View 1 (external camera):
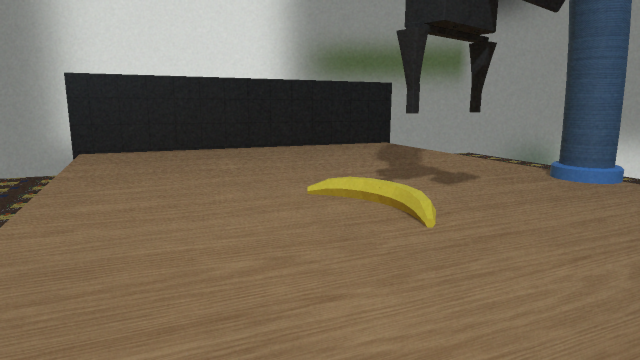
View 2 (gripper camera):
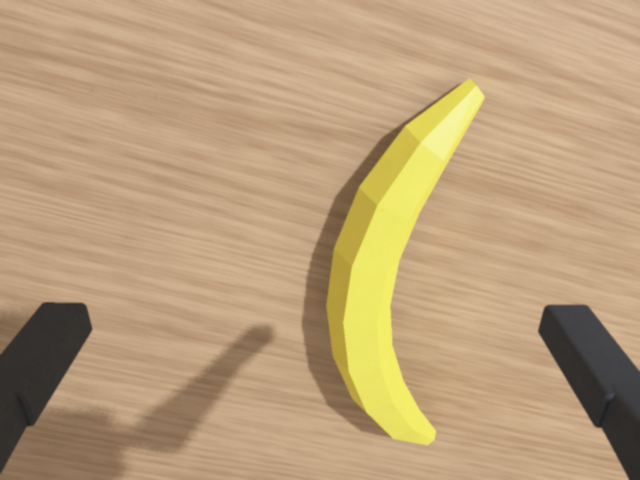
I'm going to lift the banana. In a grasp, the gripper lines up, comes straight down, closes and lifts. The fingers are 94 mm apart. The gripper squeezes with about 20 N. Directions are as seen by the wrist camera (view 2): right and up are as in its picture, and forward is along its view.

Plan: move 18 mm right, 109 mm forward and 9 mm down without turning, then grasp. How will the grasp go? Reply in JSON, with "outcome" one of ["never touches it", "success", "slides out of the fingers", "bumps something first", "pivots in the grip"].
{"outcome": "success"}

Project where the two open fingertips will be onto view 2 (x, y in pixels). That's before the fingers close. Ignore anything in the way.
(248, 299) and (471, 300)

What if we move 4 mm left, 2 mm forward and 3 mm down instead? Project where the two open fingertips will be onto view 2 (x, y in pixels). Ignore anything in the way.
(75, 327) and (517, 329)

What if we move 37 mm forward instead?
(148, 297) and (483, 298)
